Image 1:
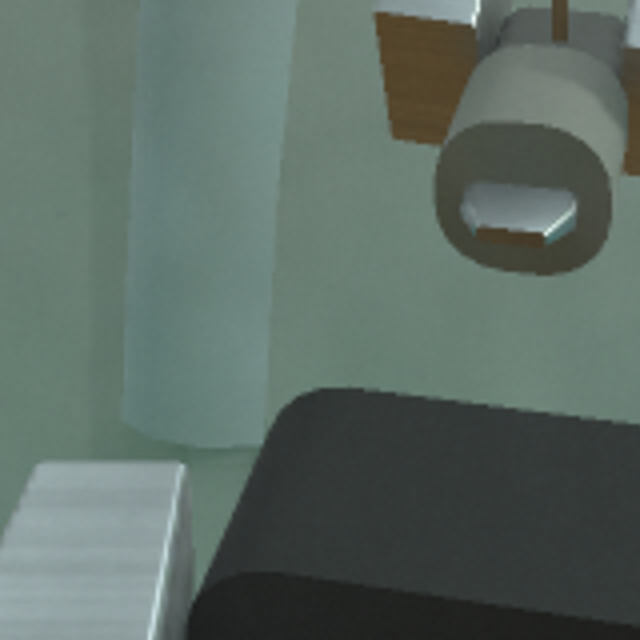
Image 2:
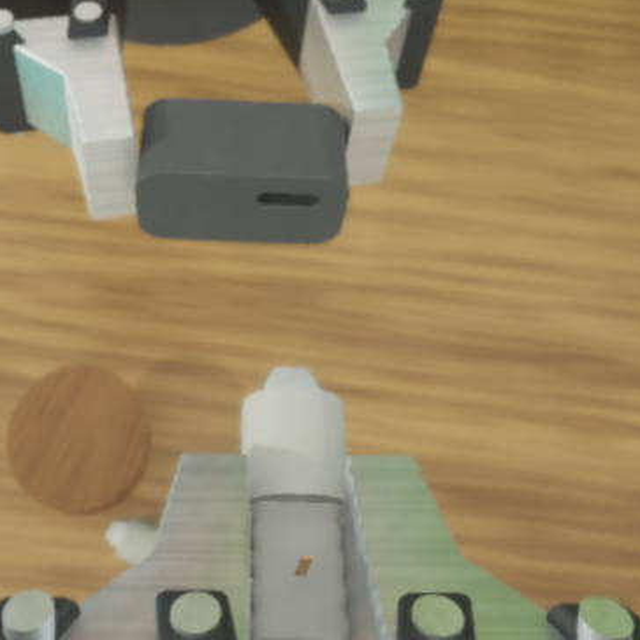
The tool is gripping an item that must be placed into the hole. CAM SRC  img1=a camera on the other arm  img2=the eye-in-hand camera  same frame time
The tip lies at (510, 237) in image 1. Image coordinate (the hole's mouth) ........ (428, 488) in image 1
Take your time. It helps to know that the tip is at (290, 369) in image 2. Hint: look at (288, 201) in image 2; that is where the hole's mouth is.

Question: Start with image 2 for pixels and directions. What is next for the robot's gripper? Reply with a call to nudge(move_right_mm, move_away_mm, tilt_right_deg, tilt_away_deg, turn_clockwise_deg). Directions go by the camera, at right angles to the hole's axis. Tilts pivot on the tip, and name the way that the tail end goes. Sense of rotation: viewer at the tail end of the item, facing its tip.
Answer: nudge(0.5, -0.2, 0, 0, 0)
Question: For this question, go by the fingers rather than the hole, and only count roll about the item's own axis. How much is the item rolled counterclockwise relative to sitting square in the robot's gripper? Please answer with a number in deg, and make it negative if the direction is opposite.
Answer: -3
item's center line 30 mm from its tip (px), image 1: (563, 57)
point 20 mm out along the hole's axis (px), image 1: (484, 300)
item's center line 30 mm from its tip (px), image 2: (298, 611)
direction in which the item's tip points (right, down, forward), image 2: [0.01, -0.75, 0.66]
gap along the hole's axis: 29 mm
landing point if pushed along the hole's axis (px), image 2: (285, 202)
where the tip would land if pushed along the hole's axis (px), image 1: (435, 494)
